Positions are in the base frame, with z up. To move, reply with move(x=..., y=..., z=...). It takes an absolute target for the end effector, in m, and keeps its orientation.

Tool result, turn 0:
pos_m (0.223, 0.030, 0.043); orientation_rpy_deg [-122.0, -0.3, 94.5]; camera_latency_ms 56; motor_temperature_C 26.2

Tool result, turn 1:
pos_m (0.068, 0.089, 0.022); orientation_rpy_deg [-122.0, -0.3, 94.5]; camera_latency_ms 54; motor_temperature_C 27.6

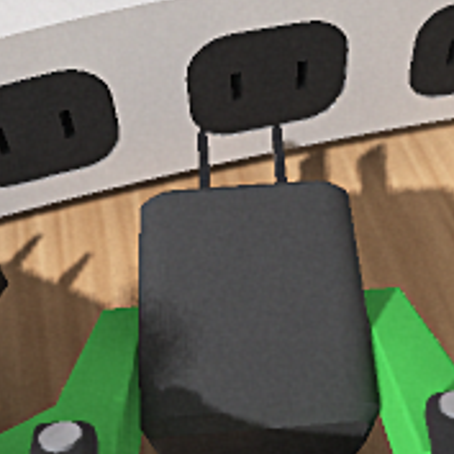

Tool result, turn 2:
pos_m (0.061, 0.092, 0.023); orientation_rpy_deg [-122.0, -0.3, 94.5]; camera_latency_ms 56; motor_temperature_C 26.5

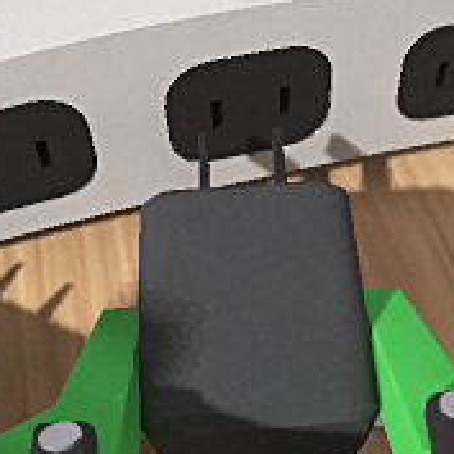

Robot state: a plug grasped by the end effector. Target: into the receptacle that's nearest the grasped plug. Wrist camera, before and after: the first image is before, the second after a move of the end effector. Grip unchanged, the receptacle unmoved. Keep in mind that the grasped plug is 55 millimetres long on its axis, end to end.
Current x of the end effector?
0.061 m
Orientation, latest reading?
[-122.0, -0.3, 94.5]
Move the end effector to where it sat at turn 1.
move(x=0.068, y=0.089, z=0.022)
